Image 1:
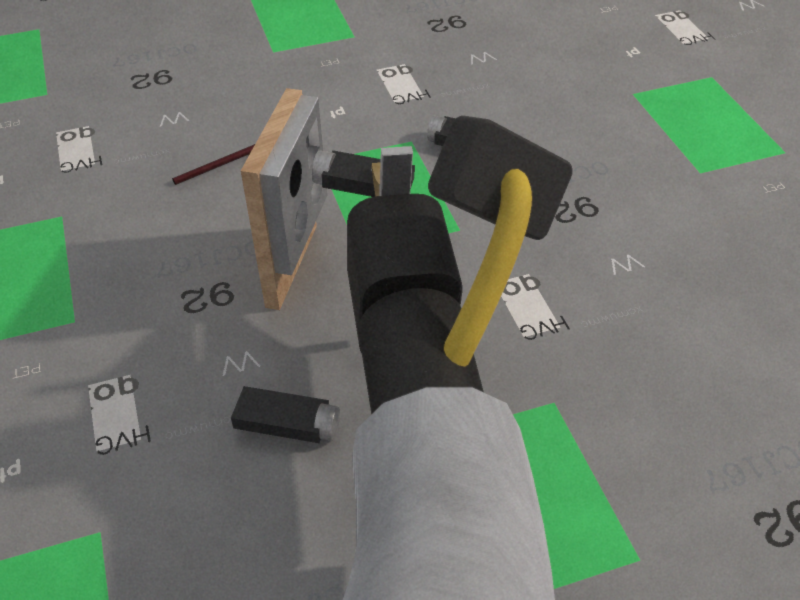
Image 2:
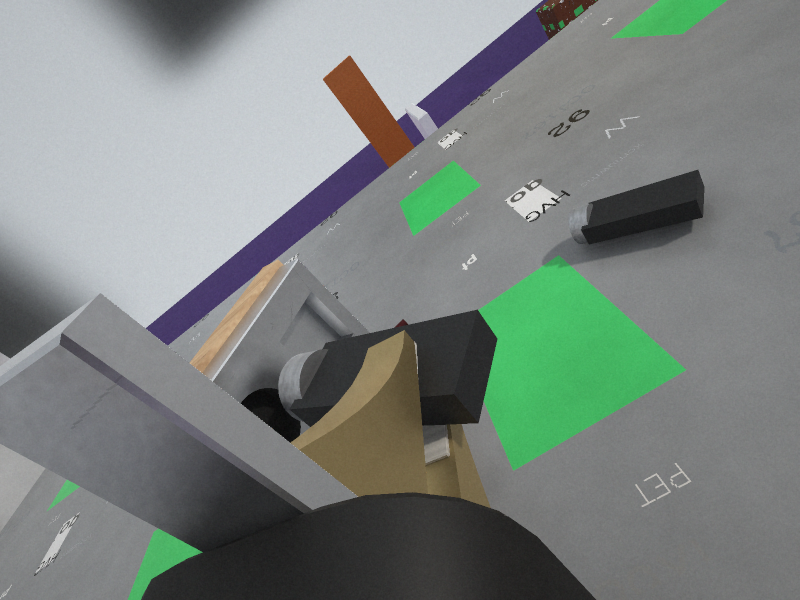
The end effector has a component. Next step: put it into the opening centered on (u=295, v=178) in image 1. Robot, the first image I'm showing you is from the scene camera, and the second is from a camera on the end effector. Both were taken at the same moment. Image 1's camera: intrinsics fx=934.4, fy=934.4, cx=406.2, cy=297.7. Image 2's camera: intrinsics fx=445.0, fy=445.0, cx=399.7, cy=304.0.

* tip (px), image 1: [316, 166]
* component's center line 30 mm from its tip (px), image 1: [365, 175]
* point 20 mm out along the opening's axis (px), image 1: [328, 183]
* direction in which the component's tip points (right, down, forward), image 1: [-0.97, -0.19, 0.11]
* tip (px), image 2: [304, 387]
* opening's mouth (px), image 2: [268, 427]
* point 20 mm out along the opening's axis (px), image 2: [311, 422]
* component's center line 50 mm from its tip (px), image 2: [451, 367]
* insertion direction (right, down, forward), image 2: [-0.74, 0.23, 0.63]
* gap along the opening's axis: 9 mm
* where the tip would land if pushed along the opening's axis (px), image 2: [287, 390]
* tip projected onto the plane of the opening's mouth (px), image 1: [302, 164]
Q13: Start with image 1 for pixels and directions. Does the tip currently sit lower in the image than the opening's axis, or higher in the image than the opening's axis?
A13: higher
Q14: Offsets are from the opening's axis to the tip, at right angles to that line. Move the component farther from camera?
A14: No
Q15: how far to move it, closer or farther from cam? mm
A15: closer, 9 mm
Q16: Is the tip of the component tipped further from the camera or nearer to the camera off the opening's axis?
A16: nearer
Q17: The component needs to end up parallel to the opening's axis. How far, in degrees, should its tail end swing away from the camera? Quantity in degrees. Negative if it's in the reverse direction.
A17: -3
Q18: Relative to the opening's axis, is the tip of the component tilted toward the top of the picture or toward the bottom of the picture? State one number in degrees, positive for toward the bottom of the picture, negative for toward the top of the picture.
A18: -2
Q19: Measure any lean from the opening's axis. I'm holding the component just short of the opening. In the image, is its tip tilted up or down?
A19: Up
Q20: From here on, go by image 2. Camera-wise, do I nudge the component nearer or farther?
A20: nearer
